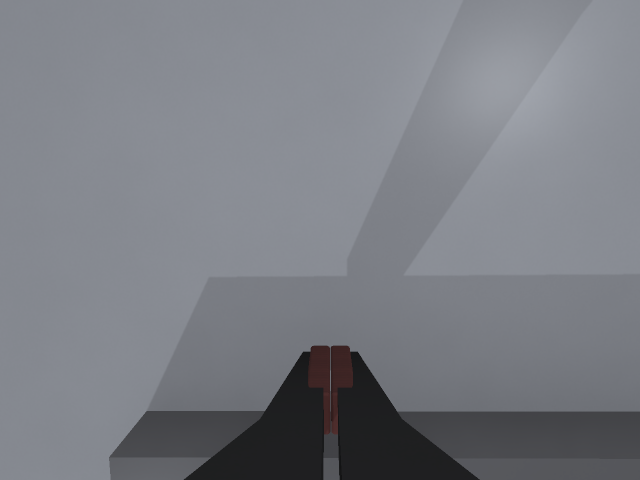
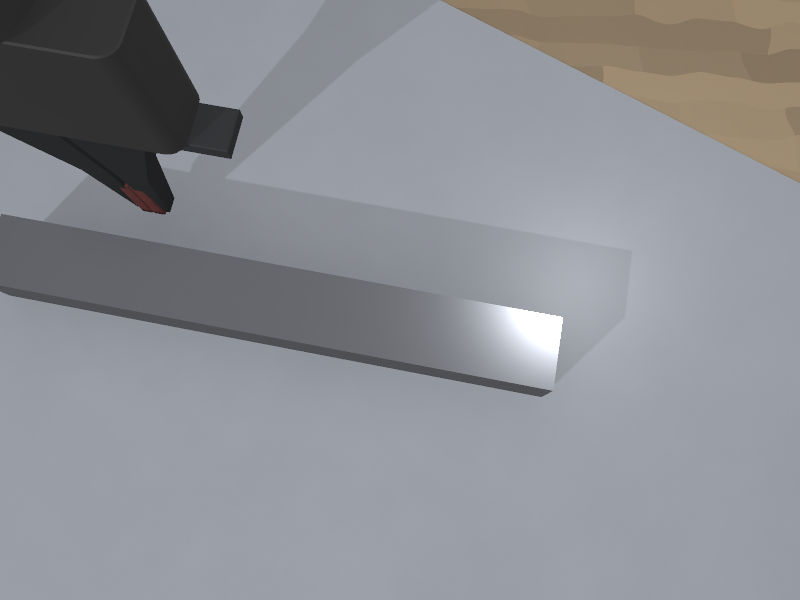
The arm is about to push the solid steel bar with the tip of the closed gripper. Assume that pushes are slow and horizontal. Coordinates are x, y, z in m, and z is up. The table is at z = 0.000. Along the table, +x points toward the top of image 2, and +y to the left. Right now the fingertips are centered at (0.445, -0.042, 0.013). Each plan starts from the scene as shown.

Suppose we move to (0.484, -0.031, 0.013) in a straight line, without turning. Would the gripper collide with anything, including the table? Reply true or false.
false

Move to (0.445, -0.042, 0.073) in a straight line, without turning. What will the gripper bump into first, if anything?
Nothing

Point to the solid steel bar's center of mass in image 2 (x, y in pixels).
(272, 305)
